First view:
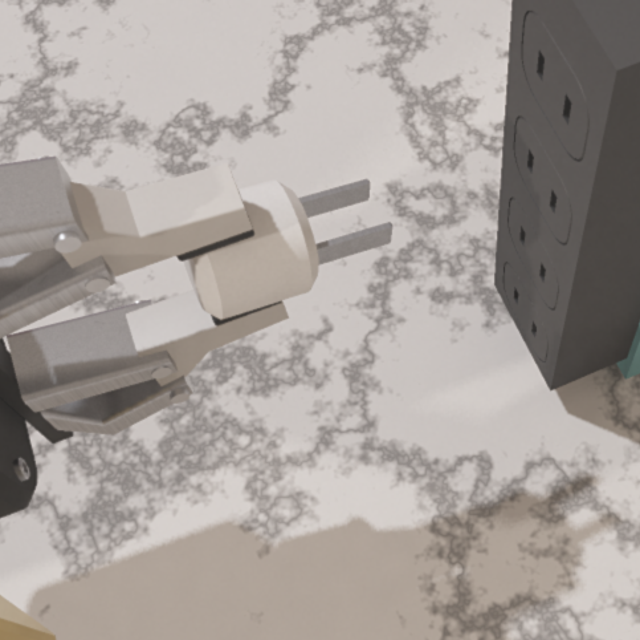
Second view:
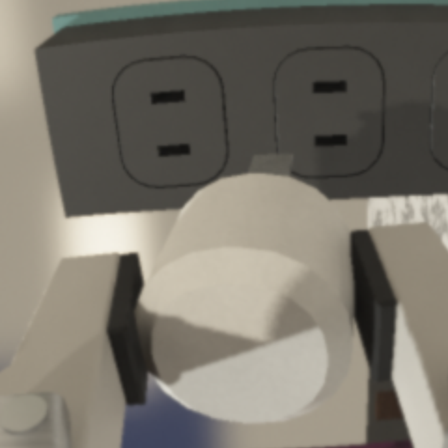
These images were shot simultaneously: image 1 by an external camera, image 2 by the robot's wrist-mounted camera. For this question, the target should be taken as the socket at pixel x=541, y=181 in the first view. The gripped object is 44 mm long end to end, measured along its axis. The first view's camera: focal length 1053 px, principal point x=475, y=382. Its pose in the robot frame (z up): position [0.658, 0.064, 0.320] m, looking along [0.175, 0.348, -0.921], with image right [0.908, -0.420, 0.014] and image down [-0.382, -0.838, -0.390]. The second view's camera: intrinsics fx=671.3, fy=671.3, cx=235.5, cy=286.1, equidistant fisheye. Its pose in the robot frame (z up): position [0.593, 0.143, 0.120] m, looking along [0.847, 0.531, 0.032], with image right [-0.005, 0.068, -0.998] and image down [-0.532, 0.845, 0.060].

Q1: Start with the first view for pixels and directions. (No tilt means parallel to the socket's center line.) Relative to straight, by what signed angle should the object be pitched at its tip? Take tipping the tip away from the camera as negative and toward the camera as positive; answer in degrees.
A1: +8°
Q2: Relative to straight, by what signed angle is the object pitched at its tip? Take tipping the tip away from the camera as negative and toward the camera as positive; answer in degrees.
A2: -8°
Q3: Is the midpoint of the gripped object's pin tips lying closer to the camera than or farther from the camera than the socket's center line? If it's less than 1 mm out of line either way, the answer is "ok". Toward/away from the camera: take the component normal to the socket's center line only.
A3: Closer
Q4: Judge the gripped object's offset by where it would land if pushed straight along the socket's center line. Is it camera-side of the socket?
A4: Yes.
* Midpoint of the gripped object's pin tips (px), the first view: x=380, y=210
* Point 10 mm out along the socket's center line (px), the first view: x=505, y=195
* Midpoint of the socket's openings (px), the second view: x=330, y=114
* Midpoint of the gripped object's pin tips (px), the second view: x=276, y=193
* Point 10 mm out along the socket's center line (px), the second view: x=336, y=128
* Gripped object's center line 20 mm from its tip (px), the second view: x=263, y=251
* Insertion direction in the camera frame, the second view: [-0.01, -0.53, 0.85]
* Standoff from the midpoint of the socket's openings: 42 mm
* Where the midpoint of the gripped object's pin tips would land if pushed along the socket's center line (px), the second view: x=265, y=116
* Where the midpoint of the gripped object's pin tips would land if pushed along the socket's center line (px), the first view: x=546, y=146
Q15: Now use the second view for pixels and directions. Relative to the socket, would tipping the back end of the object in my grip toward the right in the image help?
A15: Yes
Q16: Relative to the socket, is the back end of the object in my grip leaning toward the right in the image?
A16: No
